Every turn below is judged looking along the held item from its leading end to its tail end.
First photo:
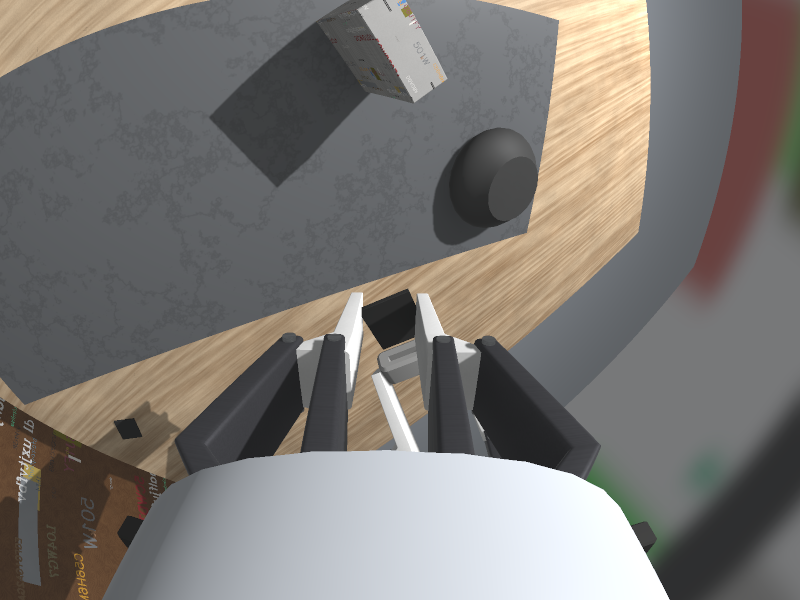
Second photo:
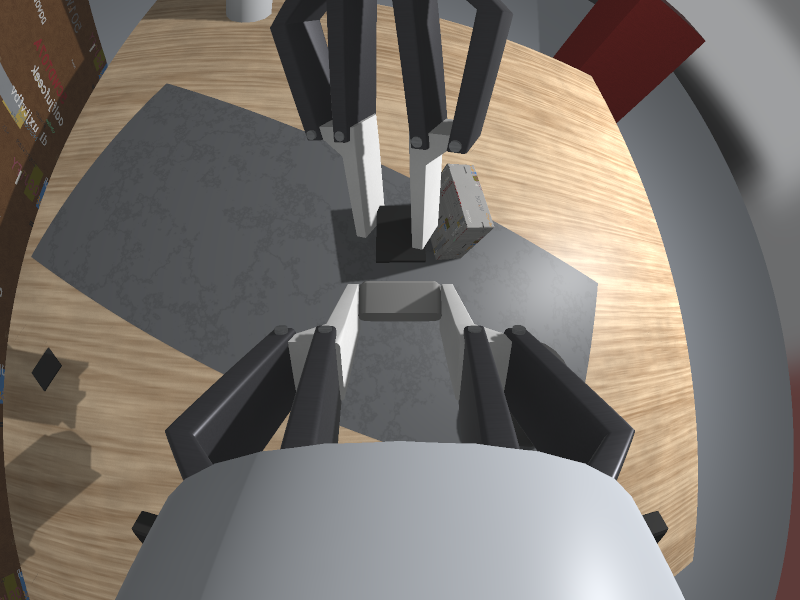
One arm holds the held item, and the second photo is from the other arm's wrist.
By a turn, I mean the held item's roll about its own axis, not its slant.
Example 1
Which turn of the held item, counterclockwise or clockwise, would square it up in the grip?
Counterclockwise
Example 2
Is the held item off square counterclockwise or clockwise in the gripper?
Clockwise
